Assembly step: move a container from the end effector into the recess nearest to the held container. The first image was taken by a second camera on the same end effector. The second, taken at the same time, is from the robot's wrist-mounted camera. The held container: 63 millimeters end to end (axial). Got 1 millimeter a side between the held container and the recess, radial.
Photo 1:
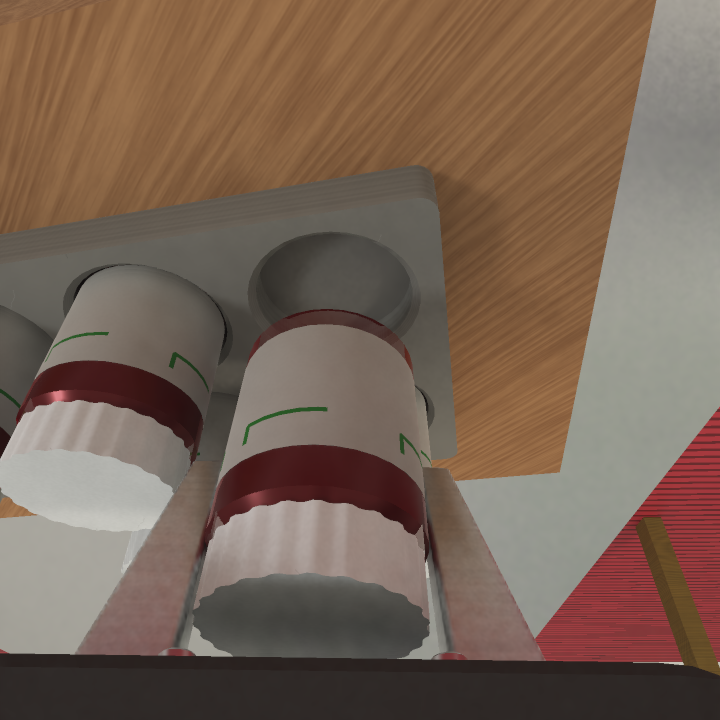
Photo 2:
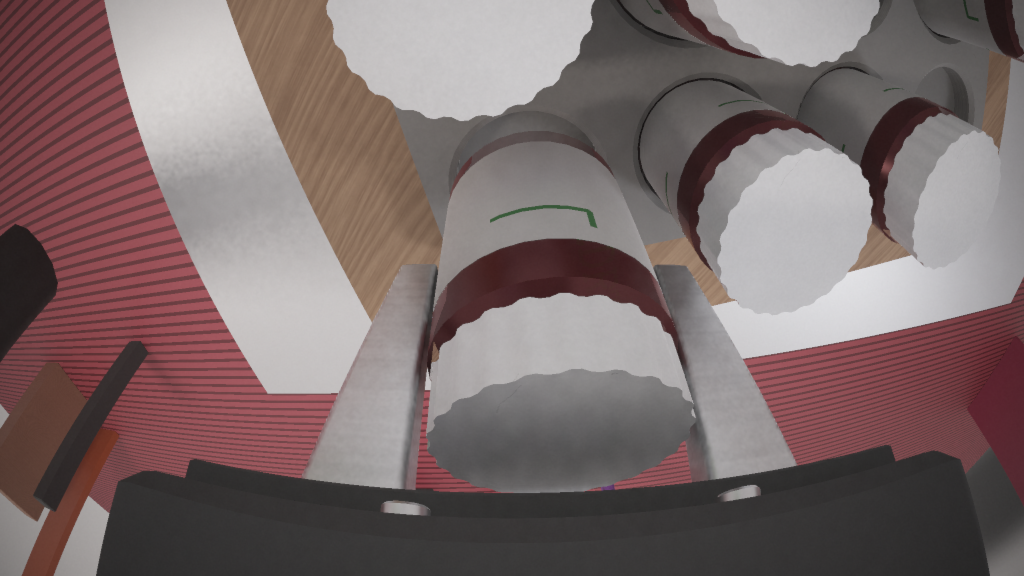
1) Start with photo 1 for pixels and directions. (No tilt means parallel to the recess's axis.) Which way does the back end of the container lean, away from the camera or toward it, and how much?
Toward the camera, 7 degrees.
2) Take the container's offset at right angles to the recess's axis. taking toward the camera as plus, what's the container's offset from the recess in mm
-3.4 mm
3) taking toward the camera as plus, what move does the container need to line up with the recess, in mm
+3.4 mm
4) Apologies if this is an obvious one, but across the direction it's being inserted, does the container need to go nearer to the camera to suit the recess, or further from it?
nearer
